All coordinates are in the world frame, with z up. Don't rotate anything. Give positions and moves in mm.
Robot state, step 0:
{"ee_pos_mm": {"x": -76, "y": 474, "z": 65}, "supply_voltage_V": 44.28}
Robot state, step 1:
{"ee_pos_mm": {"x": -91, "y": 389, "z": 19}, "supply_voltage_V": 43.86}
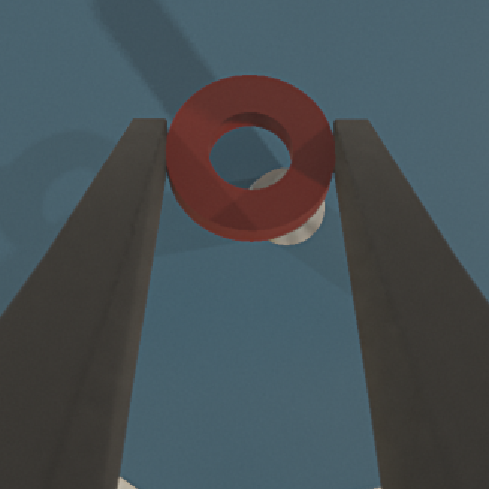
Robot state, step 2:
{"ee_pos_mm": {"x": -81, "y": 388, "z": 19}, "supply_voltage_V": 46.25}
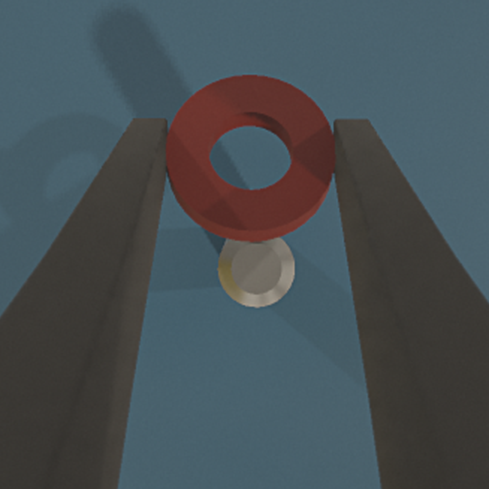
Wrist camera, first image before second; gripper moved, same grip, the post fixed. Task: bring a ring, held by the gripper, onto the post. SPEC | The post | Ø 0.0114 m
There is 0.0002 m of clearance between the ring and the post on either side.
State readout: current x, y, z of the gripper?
{"x": -81, "y": 388, "z": 19}
